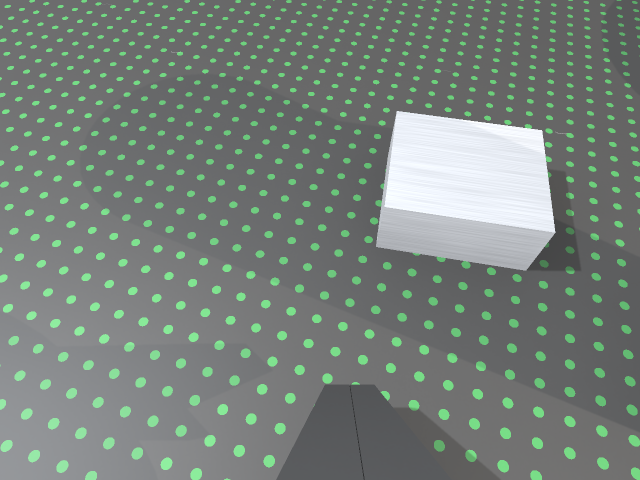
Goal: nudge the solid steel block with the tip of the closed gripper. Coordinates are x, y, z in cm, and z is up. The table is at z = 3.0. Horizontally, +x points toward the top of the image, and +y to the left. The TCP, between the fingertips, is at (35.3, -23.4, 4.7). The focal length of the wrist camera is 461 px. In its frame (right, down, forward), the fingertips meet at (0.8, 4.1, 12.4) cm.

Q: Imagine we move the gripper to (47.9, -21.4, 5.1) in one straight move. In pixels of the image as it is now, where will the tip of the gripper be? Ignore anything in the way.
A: (291, 81)

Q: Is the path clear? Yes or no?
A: Yes
